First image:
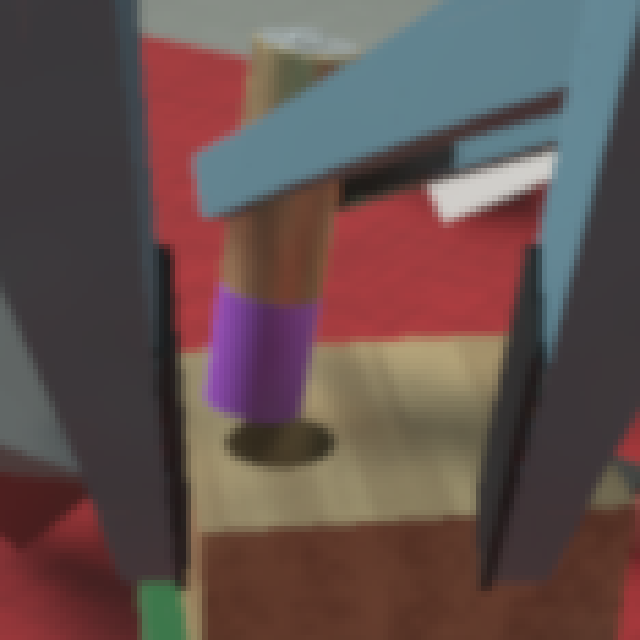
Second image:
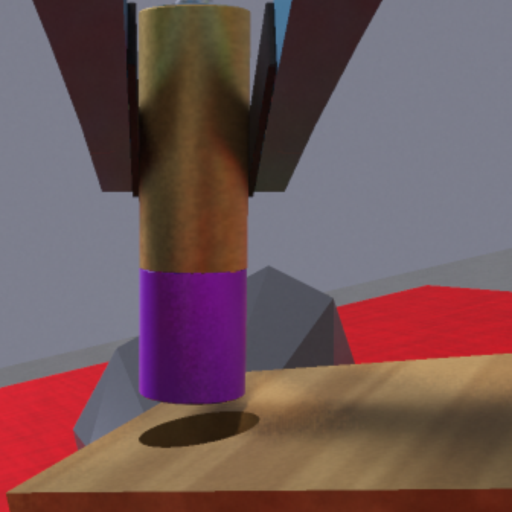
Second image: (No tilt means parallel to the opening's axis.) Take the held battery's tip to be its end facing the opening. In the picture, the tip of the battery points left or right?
left

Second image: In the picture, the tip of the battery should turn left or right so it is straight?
right

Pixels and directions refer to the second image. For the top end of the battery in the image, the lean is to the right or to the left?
right

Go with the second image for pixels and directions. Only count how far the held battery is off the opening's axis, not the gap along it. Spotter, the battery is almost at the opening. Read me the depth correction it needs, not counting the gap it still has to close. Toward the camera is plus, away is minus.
+7 mm

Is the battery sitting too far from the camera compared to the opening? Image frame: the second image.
Yes
